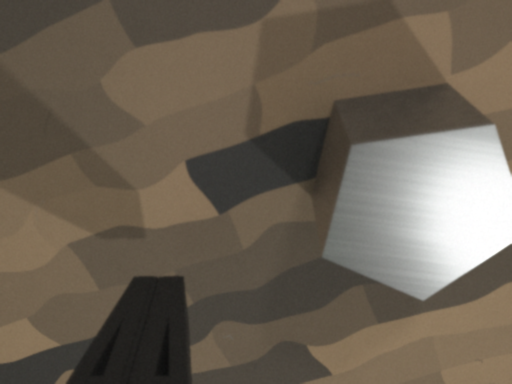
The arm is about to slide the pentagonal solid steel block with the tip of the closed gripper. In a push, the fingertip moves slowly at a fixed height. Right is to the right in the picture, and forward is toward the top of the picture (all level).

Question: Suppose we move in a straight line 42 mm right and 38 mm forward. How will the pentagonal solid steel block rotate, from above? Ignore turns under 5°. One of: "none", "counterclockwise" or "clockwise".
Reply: clockwise

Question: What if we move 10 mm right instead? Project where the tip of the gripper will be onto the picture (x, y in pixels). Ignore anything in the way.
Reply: (207, 299)
